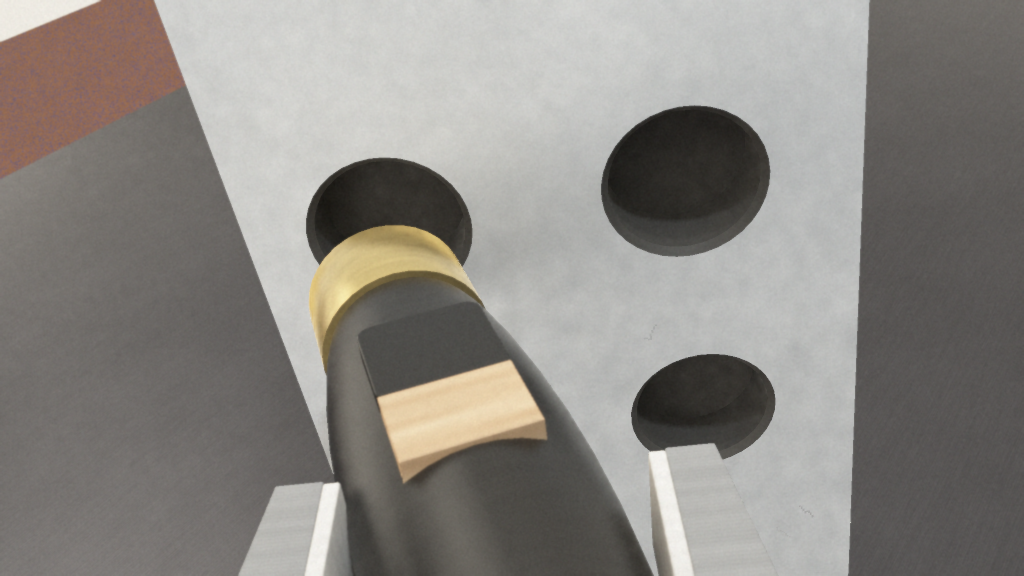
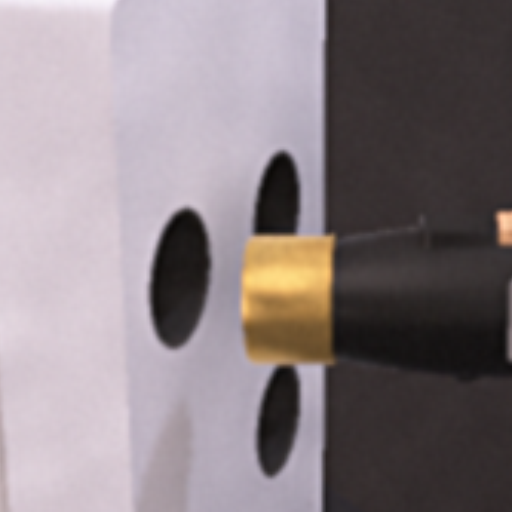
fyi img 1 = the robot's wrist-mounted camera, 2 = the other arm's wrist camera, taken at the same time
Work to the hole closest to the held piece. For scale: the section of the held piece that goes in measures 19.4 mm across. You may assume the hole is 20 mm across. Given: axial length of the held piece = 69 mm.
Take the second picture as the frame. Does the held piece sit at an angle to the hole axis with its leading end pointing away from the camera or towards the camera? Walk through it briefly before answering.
If it were straight, the held piece would be seen about 68° from end-on
It's seen about 83° from end-on
Its tail end leans 83 - 68 = 15° away from the camera, so its leading end points towards the camera
Final answer: towards
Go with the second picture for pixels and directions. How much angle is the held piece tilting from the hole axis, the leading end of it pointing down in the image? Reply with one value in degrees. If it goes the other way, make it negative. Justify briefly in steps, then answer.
Leading end at (249, 300)
30 mm back along its center line: (449, 300)
If it were straight, that would be at (441, 324)
The difference has a component of 25.2 px up in the image
At about 6.85 px/mm, that's 25.2 / 6.85 = 3.7 mm
Its tail end leans asin(3.7 / 30) = 7° that way, so its leading end points down in the image
Final answer: 7
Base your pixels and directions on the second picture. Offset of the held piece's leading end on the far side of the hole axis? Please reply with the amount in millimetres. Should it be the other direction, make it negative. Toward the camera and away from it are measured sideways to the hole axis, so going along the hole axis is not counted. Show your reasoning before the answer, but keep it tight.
The second picture: leading end at (249, 300), hole at (181, 278)
The first picture: leading end at (386, 293), hole at (389, 232)
Let g be the gap along the axis, d the offset away from the second picture's camera, and s the offset downward in the second picture
s ≈ 2.0 mm
In the second picture it looks 10.6 mm out along the axis: 0.91 g + 0.42 d = 10.6
In the first picture it looks 0.8 mm across the axis (right is positive): 1.0 d + 0.02 s = 0.8
Solving: g = 11.3 mm, d = 0.8 mm
Final answer: 0.8
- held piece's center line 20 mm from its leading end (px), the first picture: (423, 381)
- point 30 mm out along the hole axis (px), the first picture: (367, 374)
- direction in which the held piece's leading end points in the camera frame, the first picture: [-0.30, -0.47, 0.83]
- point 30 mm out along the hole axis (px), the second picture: (366, 301)
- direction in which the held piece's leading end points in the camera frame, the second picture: [-0.99, -0.01, 0.13]
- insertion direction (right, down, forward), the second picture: [-0.92, -0.13, 0.37]
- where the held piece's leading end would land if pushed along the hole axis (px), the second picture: (181, 291)
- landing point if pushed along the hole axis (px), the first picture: (393, 245)
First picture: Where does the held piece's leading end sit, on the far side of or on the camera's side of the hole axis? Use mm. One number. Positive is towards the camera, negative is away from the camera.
-1.9
